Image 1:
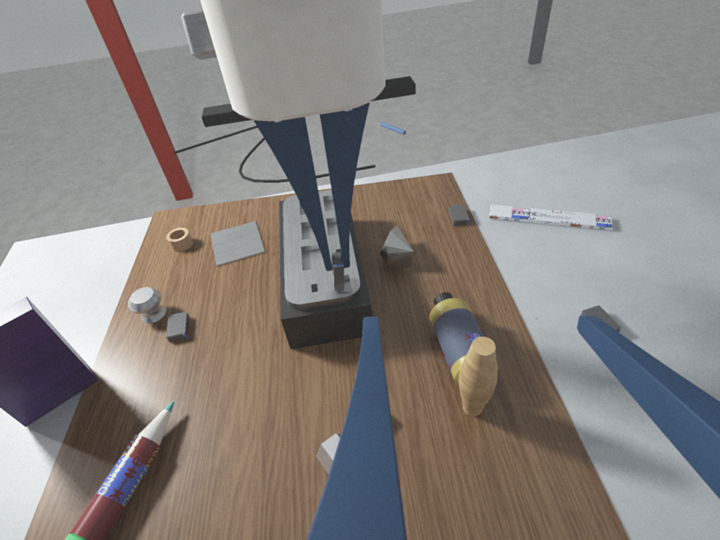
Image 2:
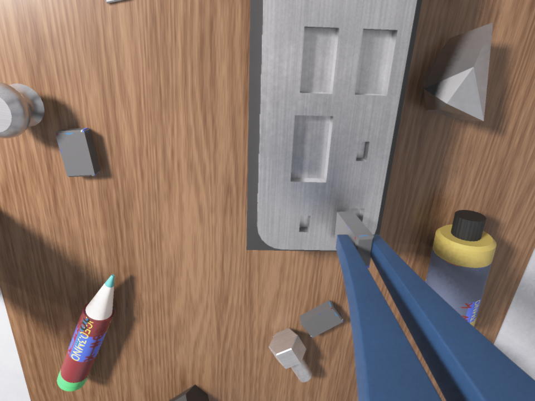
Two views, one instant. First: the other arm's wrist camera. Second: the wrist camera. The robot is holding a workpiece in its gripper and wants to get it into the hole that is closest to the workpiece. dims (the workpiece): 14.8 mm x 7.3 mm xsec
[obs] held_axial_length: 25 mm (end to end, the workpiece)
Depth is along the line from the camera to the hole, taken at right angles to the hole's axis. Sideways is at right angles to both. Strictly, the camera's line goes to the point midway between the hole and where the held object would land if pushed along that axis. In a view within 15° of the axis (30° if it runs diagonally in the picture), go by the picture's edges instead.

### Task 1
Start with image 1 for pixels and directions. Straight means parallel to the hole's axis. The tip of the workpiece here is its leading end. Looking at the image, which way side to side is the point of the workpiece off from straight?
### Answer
Left

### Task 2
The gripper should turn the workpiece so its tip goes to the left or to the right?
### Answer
So the tip goes to the right.
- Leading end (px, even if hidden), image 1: (337, 283)
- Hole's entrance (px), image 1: (343, 283)
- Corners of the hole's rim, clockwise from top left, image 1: (336, 276), (348, 274), (351, 290), (338, 292)
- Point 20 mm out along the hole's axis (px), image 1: (340, 263)
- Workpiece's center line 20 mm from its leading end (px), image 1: (337, 263)
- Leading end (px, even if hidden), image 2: (342, 225)
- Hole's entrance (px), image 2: (351, 224)
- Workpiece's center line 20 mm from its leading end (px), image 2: (359, 247)
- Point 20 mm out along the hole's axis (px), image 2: (364, 247)
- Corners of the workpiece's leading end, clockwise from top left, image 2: (338, 212), (349, 212), (346, 237), (335, 238)
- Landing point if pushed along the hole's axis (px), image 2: (342, 224)
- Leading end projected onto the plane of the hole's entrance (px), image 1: (338, 284)
